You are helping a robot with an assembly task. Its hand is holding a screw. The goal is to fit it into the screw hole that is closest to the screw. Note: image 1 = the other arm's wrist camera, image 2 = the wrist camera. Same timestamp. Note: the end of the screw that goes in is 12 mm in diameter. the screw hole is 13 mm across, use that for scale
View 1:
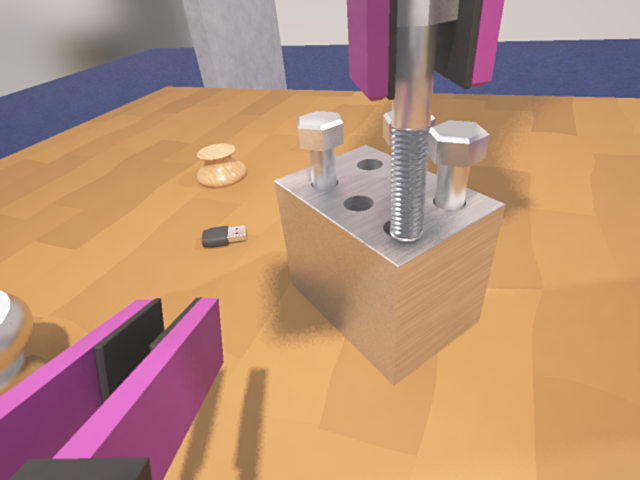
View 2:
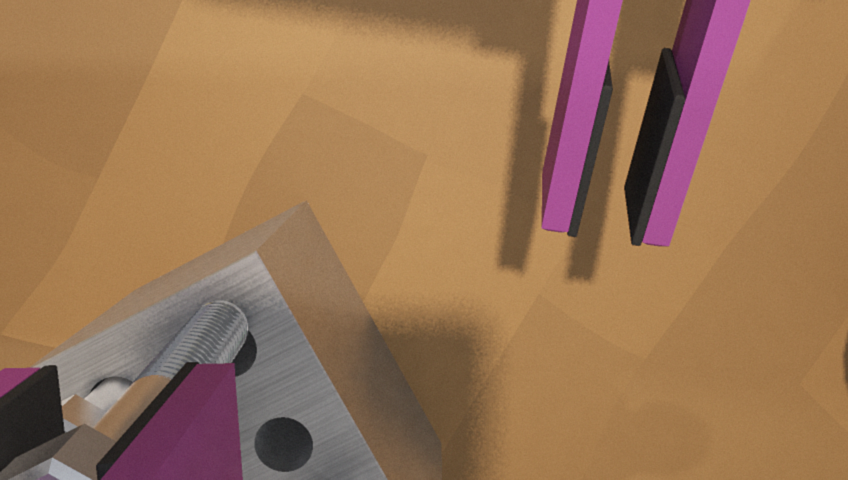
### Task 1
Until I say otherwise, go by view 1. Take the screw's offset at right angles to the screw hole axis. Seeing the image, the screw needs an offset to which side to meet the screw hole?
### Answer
The left

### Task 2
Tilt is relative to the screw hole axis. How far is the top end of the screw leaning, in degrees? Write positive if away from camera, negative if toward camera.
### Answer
+2°

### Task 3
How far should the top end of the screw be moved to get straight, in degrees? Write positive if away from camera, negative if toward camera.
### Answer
-2°

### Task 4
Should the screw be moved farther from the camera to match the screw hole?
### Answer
Yes
